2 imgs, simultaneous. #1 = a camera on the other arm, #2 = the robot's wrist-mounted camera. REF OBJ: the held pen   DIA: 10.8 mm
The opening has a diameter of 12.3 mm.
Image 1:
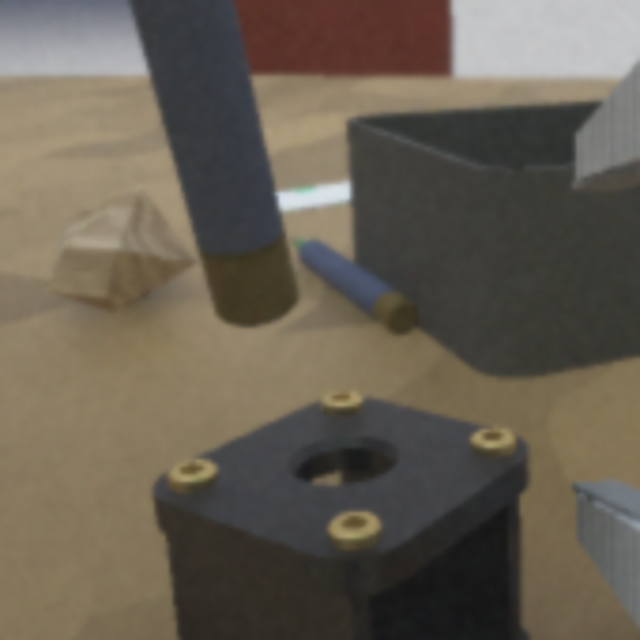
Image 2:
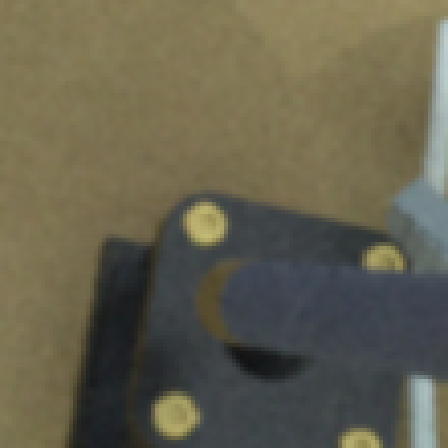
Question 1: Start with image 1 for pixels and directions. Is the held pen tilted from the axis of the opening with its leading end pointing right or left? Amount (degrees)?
right, 7°
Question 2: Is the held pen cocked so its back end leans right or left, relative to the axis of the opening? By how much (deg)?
left, 7°
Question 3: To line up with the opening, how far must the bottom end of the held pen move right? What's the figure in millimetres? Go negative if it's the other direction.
9.4
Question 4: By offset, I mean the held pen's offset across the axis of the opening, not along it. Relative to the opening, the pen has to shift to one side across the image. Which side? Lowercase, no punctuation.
right
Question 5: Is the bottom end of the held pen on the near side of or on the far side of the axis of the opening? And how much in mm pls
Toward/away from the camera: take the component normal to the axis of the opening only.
far side, 6.1 mm
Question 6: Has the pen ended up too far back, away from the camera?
Yes
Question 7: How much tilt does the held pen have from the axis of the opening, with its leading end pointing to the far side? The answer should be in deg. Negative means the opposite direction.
13
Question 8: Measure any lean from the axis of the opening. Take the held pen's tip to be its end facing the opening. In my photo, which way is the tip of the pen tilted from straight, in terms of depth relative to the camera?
Away from the camera
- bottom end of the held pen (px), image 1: (259, 308)
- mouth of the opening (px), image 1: (344, 459)
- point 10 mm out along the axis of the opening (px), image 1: (339, 389)
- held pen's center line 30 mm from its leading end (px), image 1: (204, 89)
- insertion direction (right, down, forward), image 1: [0.00, 0.96, 0.29]
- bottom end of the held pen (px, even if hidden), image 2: (234, 301)
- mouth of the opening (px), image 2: (271, 331)
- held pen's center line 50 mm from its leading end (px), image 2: (380, 319)
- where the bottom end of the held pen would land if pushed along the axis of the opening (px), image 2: (193, 332)
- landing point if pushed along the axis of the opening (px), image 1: (271, 448)
